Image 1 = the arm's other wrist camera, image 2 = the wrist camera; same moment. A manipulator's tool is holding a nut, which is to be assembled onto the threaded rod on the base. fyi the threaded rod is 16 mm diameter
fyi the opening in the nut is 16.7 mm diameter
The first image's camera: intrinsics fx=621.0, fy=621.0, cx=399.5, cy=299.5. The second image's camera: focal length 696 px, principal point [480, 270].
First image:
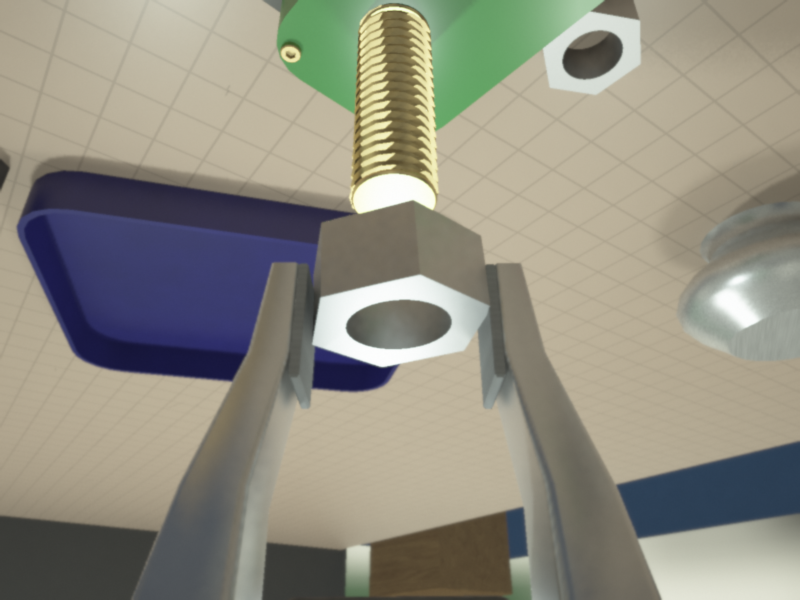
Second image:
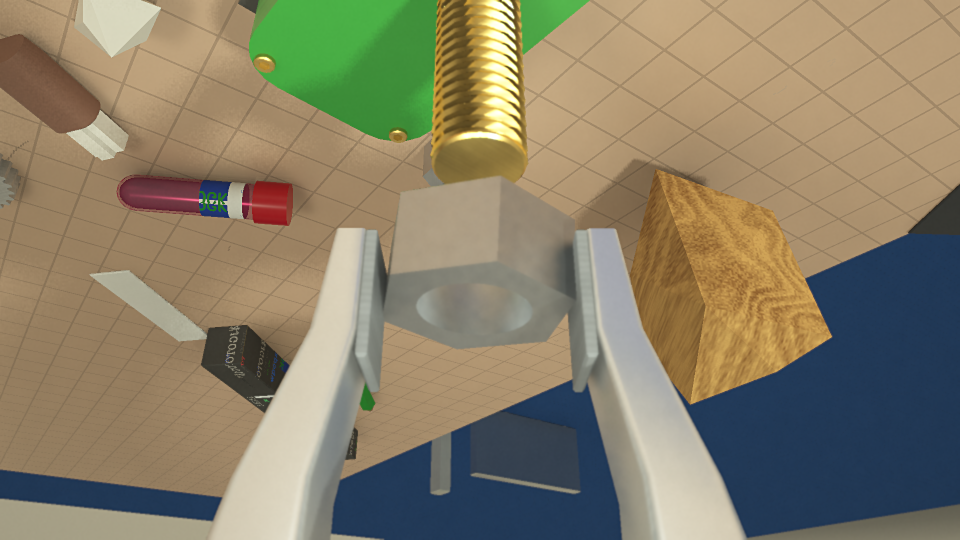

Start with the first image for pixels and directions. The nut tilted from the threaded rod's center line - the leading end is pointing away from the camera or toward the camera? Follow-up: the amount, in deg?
Away, 1°

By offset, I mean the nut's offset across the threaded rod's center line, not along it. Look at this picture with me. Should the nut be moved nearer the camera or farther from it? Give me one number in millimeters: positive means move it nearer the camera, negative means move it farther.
-1 mm

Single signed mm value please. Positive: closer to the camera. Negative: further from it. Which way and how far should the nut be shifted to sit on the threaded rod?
-1

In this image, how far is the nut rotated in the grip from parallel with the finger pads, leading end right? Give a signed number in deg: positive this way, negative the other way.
-3

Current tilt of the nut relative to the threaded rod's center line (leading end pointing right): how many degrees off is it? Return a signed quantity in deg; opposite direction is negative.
-3
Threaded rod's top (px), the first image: [394, 201]
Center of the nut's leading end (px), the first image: [394, 254]
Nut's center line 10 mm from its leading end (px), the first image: [397, 306]
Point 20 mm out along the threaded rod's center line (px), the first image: [394, 299]
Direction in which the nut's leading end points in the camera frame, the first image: [-0.06, -0.86, 0.51]
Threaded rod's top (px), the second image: [479, 166]
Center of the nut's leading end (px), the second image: [479, 231]
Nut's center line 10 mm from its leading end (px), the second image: [475, 288]
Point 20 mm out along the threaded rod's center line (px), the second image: [479, 274]
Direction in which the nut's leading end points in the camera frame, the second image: [0.05, -0.87, 0.49]
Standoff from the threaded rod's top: 12 mm
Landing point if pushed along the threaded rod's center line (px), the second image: [479, 169]
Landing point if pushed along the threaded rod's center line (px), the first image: [394, 199]

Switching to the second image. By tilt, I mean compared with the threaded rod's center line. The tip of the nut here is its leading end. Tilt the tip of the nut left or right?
Left

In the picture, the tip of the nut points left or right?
right
